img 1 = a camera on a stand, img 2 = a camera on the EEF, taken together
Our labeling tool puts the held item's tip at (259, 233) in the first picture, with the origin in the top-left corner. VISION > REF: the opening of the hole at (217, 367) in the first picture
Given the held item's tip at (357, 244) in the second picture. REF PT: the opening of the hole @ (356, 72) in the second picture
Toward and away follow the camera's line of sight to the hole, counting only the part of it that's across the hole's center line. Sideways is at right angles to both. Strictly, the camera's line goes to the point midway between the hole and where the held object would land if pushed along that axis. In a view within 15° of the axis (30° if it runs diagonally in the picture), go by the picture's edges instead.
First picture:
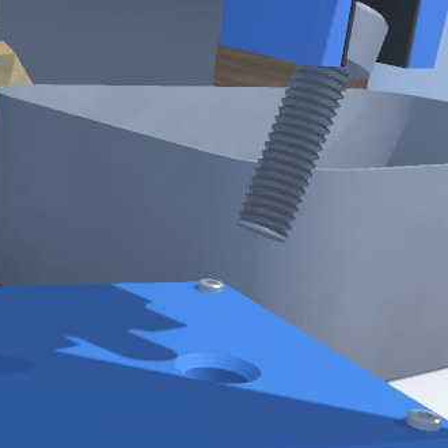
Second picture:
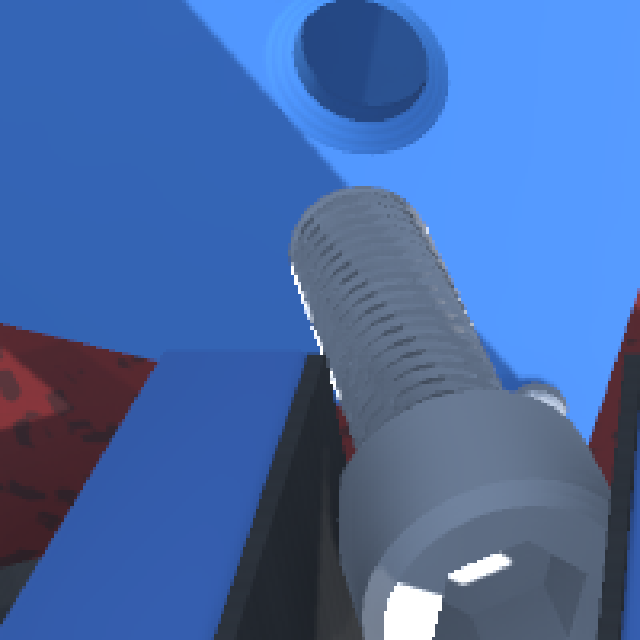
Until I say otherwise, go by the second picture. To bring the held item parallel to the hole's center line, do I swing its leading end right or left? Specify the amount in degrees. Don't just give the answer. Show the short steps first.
Leading end at (357, 244)
30 mm back along its center line: (459, 486)
If it were straight, that would be at (263, 512)
The difference has a component of 172.3 px right
At about 17.44 px/mm, that's 172.3 / 17.44 = 9.9 mm
Its back end leans asin(9.9 / 30) = 19° that way, so its leading end points left
Final answer: right, 19°
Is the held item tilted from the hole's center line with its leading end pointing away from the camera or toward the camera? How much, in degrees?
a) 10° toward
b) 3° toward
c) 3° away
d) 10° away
d
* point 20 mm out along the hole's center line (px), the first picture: (231, 256)
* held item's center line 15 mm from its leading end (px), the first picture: (291, 151)
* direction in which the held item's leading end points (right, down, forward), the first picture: [-0.37, 0.93, -0.04]
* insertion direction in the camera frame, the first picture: [-0.10, 0.97, 0.22]
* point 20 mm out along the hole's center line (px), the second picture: (306, 192)
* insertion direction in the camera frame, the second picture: [0.00, -0.59, 0.81]
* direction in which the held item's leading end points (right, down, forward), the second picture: [-0.37, -0.54, 0.76]
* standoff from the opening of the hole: 24.3 mm
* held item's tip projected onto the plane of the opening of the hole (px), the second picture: (410, 93)
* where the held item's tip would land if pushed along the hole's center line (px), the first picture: (242, 367)
